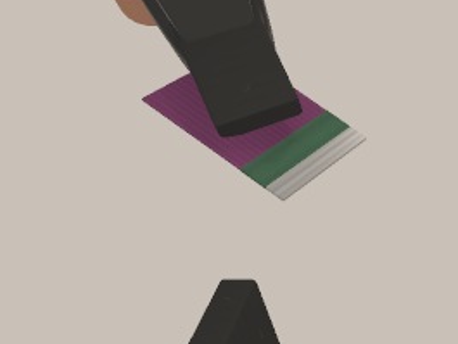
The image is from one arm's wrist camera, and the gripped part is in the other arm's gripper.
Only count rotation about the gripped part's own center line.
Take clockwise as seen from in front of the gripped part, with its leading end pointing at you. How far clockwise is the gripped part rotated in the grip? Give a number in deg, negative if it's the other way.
18
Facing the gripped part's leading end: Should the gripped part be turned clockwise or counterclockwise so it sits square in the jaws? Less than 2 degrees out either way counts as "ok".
counterclockwise
